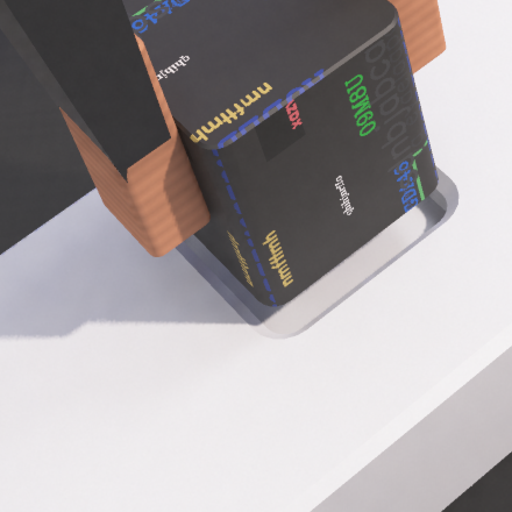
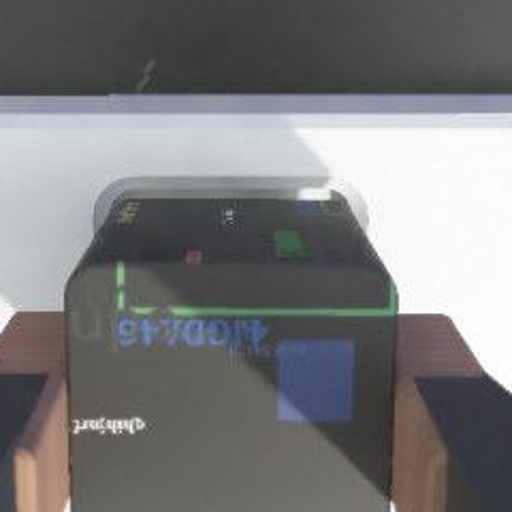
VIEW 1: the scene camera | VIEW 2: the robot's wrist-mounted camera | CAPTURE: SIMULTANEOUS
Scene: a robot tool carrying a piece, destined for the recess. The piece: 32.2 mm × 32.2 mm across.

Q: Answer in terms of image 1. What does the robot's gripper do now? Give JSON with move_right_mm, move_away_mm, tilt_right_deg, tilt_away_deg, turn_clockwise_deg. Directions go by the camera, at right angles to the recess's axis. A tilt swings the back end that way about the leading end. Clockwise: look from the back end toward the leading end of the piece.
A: {"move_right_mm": 0.0, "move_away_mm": -0.1, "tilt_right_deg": 0, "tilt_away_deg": -1, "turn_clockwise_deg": 0}
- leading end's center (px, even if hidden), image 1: (296, 185)
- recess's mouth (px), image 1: (301, 201)
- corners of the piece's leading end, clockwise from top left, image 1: (151, 188), (316, 71), (444, 182), (273, 313)
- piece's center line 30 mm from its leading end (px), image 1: (250, 52)
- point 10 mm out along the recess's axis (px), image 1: (288, 161)
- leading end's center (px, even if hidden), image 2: (230, 317)
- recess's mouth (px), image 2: (230, 309)
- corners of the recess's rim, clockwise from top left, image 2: (107, 191), (354, 191), (348, 423), (112, 421)
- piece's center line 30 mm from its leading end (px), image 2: (230, 400)
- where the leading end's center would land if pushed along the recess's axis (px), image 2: (230, 308)
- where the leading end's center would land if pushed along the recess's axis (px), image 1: (301, 201)
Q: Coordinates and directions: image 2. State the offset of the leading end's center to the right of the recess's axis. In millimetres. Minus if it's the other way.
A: 0.0
